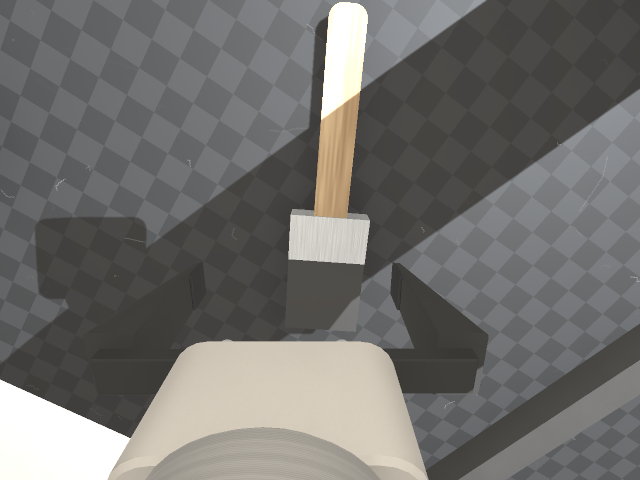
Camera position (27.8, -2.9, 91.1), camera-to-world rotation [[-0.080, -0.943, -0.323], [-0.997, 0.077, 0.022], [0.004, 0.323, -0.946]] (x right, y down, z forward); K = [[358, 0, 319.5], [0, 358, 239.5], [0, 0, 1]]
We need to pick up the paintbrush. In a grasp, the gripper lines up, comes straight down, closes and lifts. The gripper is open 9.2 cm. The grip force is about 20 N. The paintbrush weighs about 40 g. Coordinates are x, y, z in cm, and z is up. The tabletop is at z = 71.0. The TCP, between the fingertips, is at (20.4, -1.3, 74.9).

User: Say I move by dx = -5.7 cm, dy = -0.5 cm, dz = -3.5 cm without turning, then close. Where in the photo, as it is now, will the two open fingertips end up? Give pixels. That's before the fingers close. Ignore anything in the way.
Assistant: (245, 335) and (390, 335)

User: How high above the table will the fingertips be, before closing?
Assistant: 0.5 cm

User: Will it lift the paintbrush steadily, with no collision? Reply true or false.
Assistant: false

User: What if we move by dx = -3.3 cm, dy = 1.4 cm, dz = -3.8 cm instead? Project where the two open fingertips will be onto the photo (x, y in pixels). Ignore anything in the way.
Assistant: (209, 301) and (357, 301)

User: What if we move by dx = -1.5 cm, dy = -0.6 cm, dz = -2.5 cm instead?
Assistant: (233, 282) and (393, 282)
